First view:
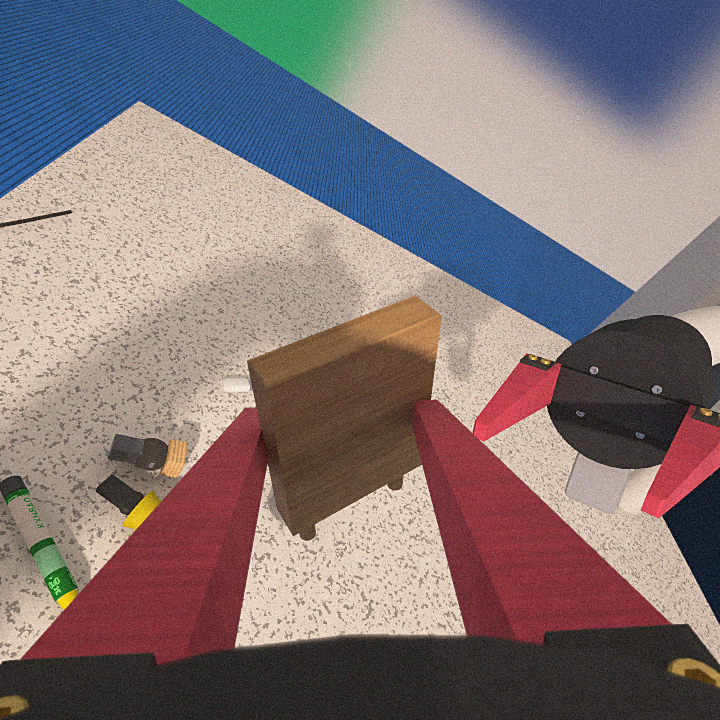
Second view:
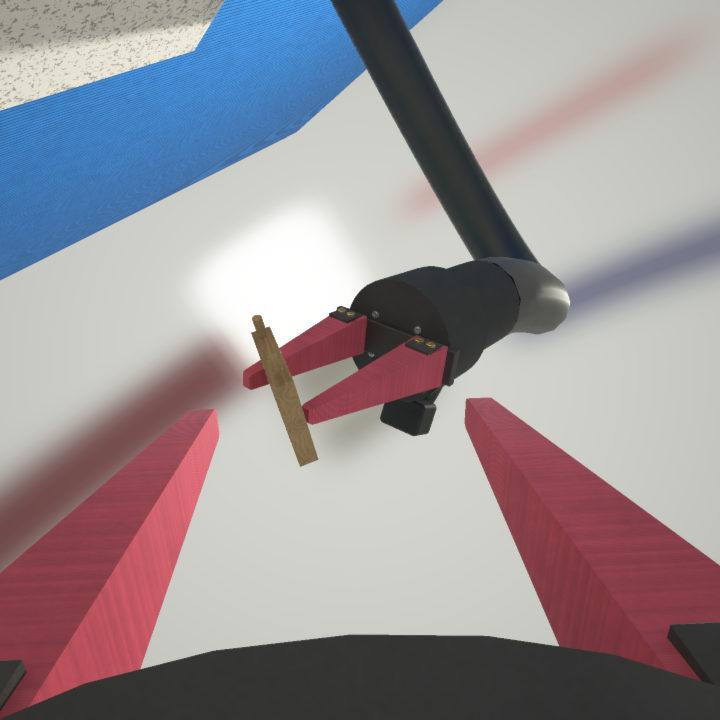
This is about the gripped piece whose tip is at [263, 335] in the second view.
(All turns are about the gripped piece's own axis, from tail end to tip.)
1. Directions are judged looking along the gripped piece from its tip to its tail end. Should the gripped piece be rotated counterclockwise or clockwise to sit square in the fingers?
Counterclockwise
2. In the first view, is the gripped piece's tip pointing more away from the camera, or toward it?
Away
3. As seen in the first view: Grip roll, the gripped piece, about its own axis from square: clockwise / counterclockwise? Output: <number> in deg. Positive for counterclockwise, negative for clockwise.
+30
